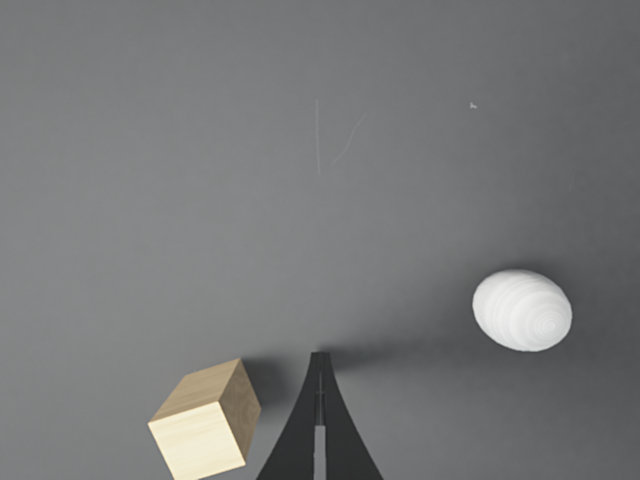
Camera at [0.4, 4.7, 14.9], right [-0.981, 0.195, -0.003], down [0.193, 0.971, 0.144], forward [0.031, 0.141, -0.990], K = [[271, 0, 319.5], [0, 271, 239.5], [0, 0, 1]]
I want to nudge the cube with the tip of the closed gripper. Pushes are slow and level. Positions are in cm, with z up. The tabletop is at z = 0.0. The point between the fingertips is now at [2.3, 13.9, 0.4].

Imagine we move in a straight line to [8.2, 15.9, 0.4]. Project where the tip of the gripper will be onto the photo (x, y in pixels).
[229, 413]

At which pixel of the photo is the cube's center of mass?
[211, 415]

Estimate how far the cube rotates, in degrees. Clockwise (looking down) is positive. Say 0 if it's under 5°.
29
